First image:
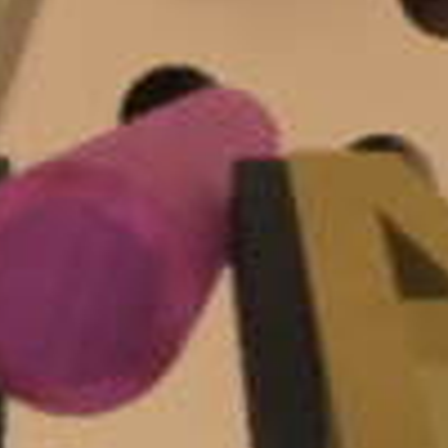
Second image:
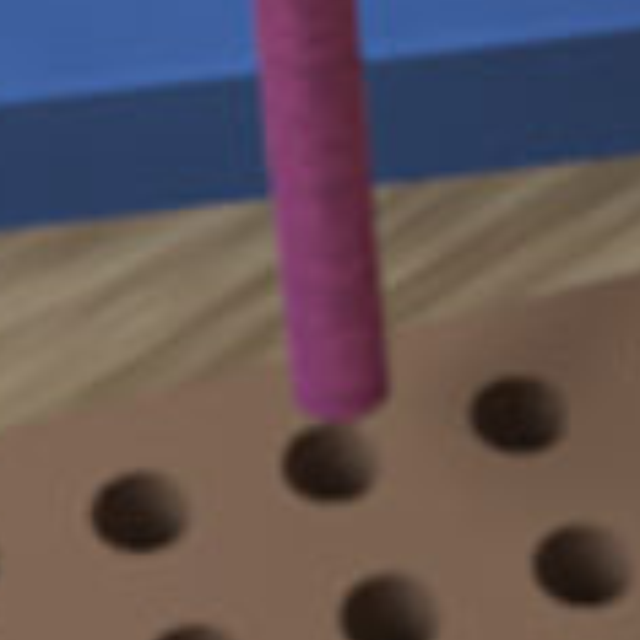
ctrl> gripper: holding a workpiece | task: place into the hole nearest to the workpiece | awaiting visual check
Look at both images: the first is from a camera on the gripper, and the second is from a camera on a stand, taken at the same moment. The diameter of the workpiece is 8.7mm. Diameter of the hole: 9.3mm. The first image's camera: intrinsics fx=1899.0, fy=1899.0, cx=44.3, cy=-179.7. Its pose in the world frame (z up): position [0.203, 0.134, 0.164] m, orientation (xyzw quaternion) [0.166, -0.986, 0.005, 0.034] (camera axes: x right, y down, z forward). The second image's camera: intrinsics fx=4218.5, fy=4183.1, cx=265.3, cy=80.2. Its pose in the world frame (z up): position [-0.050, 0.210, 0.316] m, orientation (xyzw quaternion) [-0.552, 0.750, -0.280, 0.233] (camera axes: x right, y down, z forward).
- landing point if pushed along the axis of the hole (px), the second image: [346, 477]

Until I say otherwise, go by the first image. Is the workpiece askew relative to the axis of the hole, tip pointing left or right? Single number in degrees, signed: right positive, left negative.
13

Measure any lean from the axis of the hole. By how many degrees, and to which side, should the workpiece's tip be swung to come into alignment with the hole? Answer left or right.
13 degrees, left
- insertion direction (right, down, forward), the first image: [-0.07, 0.00, 1.00]
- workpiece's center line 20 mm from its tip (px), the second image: [325, 217]
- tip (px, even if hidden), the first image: [223, 144]
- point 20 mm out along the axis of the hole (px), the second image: [325, 323]
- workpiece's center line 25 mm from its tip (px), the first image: [195, 170]
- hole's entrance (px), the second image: [332, 463]
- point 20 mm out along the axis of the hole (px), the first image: [215, 168]
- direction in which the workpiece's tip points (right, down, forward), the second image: [0.08, 0.84, 0.54]
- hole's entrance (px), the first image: [175, 122]

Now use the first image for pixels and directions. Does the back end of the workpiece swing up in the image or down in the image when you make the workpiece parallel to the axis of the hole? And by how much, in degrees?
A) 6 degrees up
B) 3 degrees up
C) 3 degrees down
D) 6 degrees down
D

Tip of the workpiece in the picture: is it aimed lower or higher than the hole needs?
lower
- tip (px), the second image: [342, 402]
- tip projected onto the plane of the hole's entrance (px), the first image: [200, 121]
